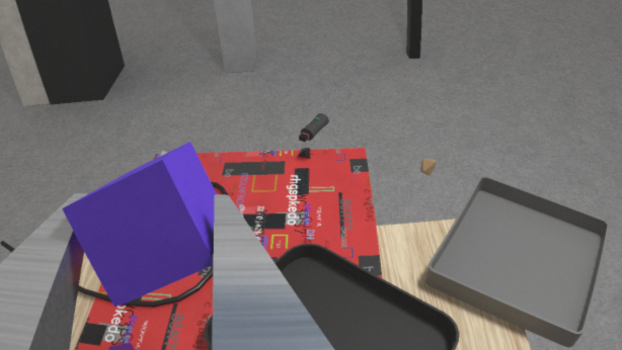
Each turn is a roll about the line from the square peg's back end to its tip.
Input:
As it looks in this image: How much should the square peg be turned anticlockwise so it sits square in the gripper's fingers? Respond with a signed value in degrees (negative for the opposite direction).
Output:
-26

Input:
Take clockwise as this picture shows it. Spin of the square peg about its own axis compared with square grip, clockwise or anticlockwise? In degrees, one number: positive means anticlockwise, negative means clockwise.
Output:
+26

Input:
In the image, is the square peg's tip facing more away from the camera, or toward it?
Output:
Away

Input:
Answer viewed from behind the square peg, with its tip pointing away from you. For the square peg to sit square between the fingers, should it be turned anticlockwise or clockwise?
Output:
Clockwise

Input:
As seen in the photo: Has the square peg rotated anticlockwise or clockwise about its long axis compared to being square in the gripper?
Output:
Anticlockwise
